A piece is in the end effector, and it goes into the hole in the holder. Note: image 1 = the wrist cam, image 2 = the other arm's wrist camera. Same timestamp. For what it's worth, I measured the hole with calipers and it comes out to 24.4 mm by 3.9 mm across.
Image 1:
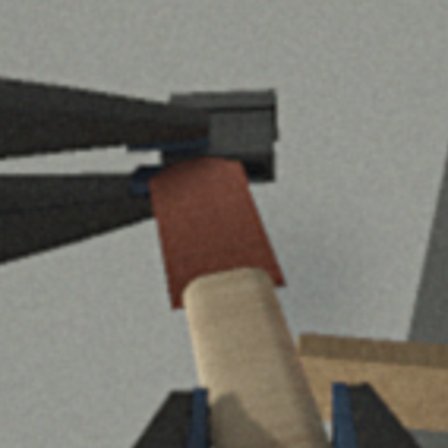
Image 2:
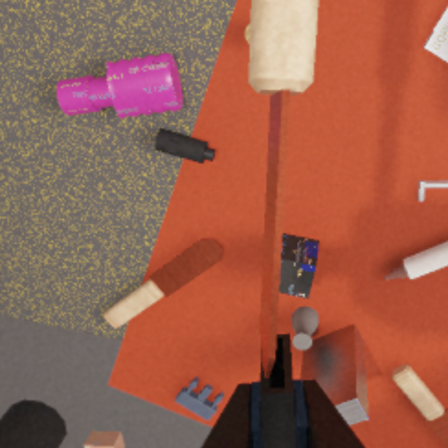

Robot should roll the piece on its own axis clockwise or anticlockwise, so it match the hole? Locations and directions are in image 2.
clockwise
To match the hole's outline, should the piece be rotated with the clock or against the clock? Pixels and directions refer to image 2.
with
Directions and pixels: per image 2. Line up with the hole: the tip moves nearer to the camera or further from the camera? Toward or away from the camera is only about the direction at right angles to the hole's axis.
further
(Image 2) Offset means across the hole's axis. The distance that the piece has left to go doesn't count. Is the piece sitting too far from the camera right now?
No
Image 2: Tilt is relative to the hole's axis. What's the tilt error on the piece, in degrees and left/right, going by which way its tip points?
6° left
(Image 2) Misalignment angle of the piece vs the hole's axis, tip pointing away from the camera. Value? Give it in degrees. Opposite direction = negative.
-9
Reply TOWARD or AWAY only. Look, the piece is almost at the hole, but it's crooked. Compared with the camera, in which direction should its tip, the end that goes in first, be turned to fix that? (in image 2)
AWAY
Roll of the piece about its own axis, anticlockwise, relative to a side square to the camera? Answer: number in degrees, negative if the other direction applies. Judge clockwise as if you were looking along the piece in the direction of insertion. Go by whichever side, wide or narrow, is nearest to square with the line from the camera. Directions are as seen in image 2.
+7
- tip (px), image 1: [191, 162]
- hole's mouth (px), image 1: [217, 170]
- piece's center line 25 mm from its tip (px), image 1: [203, 206]
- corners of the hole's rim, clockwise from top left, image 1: [167, 164], [266, 160], [267, 175], [168, 179]
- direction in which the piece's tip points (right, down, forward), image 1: [-0.16, -0.48, 0.86]
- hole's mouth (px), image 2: [276, 361]
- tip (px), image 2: [265, 371]
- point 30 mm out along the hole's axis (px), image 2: [270, 250]
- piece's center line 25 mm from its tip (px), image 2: [270, 271]
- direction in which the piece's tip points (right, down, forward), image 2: [-0.04, 0.95, 0.31]
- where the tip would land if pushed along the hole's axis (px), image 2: [265, 374]
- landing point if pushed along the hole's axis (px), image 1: [191, 160]
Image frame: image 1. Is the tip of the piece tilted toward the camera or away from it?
toward
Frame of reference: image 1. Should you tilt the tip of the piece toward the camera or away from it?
away
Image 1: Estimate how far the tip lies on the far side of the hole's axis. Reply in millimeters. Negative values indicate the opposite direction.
-1.4
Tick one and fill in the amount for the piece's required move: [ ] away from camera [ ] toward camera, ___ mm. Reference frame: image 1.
Away from camera, 1.4 mm
